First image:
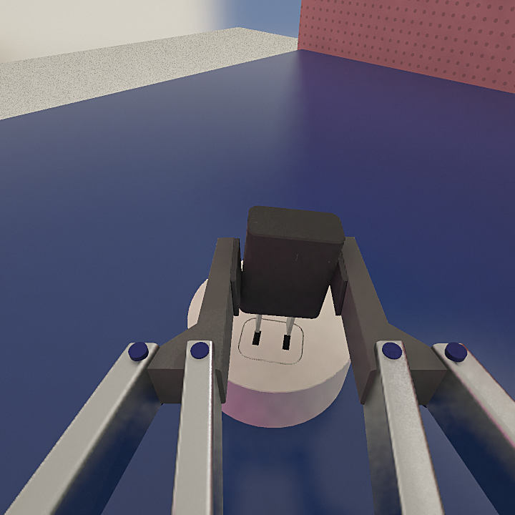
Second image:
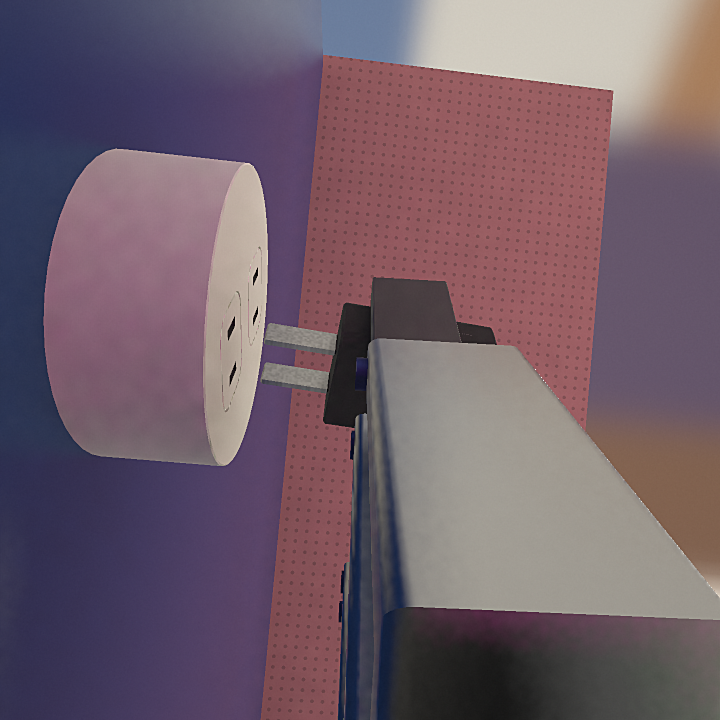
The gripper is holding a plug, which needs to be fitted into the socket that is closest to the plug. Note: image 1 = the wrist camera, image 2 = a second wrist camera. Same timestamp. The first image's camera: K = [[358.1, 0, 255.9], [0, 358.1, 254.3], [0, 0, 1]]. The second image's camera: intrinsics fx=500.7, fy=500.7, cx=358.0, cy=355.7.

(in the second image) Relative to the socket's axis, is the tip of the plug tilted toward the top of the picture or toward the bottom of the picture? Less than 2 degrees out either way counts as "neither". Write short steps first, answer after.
Tip at (264, 353)
20 mm back along its center line: (345, 366)
If it were straight, that would be at (346, 361)
The difference has a component of 5.5 px toward the bottom of the picture
At about 4.08 px/mm, that's 5.5 / 4.08 = 1.3 mm
Its tail end leans asin(1.3 / 20) = 4° that way, so its tip points toward the top of the picture
Answer: up

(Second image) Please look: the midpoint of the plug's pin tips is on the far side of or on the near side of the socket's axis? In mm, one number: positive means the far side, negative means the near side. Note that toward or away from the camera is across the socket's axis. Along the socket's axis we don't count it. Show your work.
The second image: tip at (264, 353), socket at (232, 351)
The first image: tip at (272, 327), socket at (271, 339)
Let g be the gap along the axis, d the offset away from the second image's camera, and s the offset downward in the second image
s ≈ -0.2 mm
In the second image it looks 7.5 mm out along the axis: 0.98 g + 0.2 d = 7.5
In the first image it looks 0.0 mm across the axis (right is positive): 0.59 d + 0.81 s = 0.0
Solving: g = 7.6 mm, d = 0.3 mm
Answer: 0.3

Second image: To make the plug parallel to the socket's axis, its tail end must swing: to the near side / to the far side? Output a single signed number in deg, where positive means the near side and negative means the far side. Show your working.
If it were straight, the plug would be seen about 82° from end-on
It's seen about 85° from end-on
Its tail end leans 85 - 82 = 3° to the far side, so its tip points to the near side
Answer: 3

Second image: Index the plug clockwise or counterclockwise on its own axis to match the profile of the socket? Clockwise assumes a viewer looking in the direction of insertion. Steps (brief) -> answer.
Across its tip, its midline runs from (262, 374) to (266, 330)
Matched to the socket, that would run from (261, 377) to (266, 328)
So it's rolled about 9° counterclockwise
Answer: clockwise
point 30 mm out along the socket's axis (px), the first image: (275, 290)
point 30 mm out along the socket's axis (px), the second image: (356, 363)
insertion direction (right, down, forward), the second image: [-0.99, -0.09, -0.05]
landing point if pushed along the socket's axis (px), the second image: (232, 350)
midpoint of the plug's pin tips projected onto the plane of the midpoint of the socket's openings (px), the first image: (271, 339)
